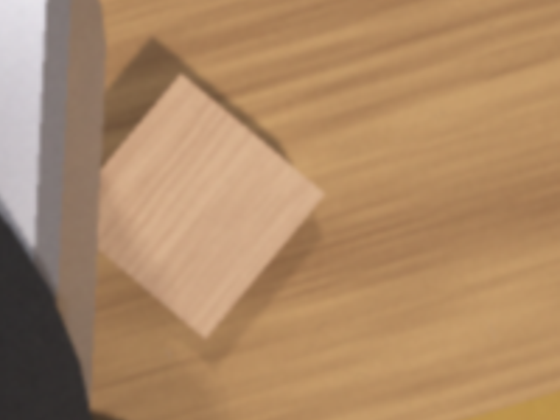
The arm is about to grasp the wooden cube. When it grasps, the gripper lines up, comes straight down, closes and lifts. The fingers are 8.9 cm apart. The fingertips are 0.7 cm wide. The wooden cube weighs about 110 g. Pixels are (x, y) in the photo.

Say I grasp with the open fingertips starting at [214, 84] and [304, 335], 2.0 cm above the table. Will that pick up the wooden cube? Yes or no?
No
